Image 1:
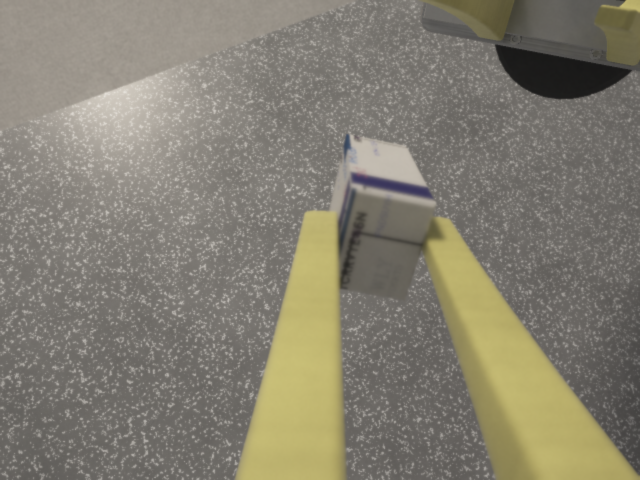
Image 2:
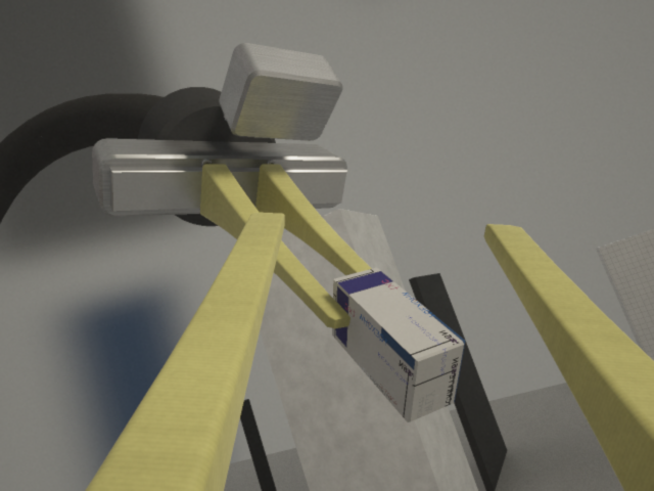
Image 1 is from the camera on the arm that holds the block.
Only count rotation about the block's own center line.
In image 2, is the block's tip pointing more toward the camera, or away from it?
Toward
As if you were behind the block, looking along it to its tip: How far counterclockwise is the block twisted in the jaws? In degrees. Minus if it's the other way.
-8.8
